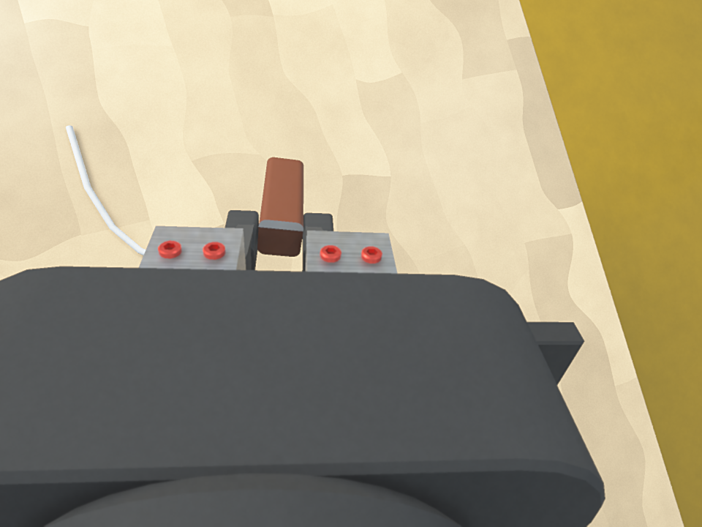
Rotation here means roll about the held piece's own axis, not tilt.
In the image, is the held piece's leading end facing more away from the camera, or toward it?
Away
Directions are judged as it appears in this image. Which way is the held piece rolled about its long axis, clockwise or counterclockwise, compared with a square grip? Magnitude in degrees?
Clockwise, 5°
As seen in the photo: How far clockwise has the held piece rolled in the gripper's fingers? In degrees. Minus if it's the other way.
5
